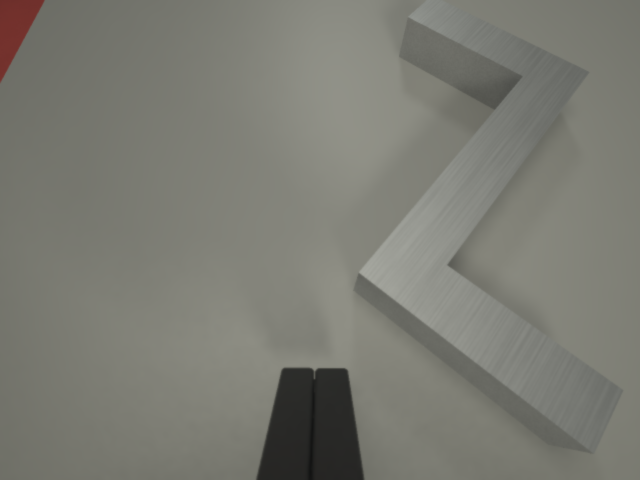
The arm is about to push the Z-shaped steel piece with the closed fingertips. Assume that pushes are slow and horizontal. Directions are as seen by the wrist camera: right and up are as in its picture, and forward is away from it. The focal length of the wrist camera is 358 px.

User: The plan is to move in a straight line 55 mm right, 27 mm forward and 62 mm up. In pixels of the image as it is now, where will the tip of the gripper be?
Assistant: (440, 217)

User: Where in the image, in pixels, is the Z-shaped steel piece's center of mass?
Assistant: (478, 174)

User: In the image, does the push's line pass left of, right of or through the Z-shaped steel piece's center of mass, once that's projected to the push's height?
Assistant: Through it

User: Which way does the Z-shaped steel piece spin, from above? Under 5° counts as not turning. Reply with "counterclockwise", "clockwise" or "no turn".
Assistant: no turn

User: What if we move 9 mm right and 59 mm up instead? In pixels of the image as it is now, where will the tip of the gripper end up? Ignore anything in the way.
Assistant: (338, 221)

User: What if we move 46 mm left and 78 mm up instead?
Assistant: (189, 170)

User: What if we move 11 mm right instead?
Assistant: (344, 382)

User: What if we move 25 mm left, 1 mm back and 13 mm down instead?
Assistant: (247, 420)
